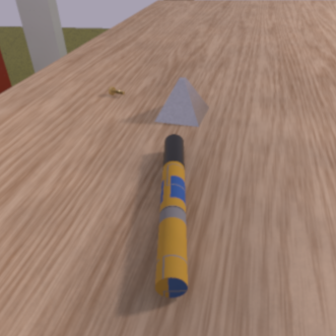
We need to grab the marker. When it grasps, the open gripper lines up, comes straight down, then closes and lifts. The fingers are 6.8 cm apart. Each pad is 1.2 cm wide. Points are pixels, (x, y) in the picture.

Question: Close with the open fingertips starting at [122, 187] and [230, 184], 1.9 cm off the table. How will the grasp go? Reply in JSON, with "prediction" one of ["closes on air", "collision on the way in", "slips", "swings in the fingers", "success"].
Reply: {"prediction": "closes on air"}
